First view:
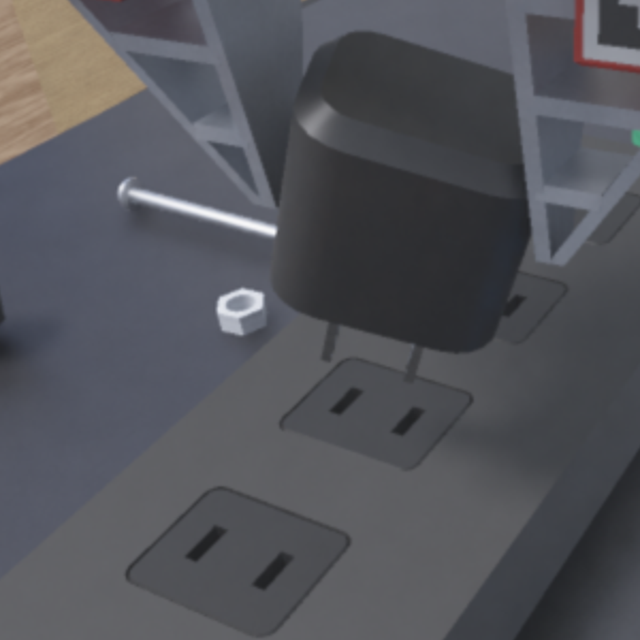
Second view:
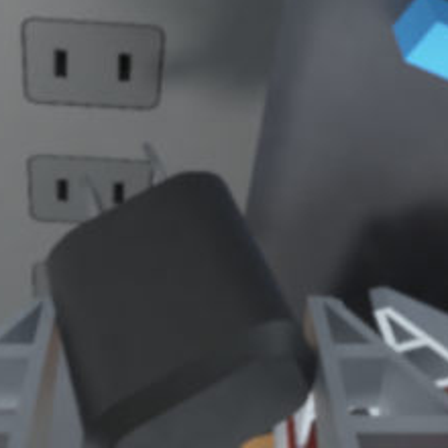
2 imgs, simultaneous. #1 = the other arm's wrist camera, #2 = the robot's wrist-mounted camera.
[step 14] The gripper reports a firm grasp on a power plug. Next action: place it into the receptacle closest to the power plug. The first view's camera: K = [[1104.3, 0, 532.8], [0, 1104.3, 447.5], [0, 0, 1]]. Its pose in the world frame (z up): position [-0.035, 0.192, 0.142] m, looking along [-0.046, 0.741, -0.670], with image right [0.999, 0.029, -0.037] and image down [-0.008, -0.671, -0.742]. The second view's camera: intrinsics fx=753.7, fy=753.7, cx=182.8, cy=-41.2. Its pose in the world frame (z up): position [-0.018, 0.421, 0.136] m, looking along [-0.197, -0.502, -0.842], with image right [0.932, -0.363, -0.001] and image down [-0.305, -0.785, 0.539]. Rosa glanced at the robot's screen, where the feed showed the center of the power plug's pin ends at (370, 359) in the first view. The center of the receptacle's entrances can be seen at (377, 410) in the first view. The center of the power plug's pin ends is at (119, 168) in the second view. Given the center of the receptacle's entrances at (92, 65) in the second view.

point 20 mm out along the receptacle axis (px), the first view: (360, 314)
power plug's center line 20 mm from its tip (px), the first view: (394, 262)
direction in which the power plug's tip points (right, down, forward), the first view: [-0.28, 0.62, 0.73]
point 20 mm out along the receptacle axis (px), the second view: (81, 140)
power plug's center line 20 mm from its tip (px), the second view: (153, 257)
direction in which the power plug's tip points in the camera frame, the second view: [-0.34, -0.51, 0.79]
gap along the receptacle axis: 19 mm
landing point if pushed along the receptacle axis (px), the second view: (126, 97)
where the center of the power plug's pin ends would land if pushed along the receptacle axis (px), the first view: (385, 450)
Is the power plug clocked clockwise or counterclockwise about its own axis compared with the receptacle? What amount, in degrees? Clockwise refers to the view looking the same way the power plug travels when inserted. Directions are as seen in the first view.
24° counterclockwise
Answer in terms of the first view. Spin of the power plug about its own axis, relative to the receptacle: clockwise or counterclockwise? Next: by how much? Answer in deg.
24° counterclockwise
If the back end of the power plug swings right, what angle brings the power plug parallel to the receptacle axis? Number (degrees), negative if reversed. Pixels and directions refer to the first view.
-16
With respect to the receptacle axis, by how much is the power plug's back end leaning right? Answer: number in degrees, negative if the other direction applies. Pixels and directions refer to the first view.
16
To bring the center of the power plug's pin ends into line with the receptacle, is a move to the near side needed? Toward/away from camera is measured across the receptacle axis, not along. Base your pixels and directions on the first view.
no
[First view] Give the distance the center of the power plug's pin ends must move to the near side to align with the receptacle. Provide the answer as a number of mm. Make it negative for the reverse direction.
-11
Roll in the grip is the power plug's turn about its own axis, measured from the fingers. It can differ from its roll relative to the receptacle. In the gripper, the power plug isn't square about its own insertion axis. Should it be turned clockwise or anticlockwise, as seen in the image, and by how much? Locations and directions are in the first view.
clockwise, 19°
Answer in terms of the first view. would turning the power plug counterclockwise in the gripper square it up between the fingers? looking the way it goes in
no
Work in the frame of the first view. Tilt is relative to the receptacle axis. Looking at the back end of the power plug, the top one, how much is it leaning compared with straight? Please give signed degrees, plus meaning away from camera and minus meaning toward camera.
-12°
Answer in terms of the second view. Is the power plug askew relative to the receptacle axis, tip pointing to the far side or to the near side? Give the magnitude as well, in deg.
3° to the far side
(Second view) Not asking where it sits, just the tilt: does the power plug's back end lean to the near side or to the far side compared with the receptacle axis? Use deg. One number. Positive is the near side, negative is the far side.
3
